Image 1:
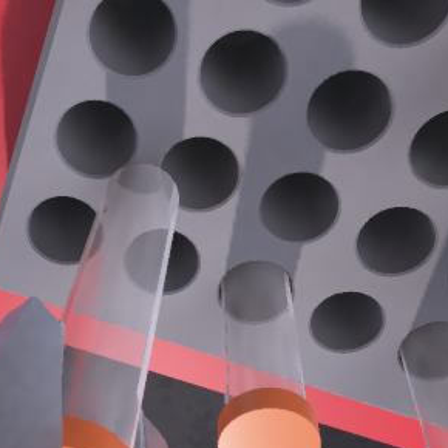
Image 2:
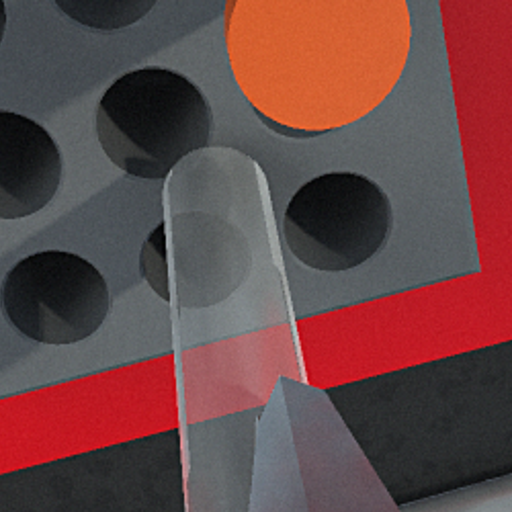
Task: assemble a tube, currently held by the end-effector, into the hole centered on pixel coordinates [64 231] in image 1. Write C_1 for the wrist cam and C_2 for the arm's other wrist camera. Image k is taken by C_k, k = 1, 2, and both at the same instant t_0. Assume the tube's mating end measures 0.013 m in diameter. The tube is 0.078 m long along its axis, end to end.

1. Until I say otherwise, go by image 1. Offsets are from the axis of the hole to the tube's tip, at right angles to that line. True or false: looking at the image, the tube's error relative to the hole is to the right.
True

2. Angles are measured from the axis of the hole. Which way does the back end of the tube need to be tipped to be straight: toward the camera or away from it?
The back end needs to be tipped away from the camera.

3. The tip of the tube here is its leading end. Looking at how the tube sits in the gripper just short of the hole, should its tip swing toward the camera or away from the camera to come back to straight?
Its tip should swing 2° toward the camera.

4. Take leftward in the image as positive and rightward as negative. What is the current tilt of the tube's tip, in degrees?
-4°

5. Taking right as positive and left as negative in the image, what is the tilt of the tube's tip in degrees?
4°

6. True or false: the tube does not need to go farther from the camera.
False

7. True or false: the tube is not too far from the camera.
True
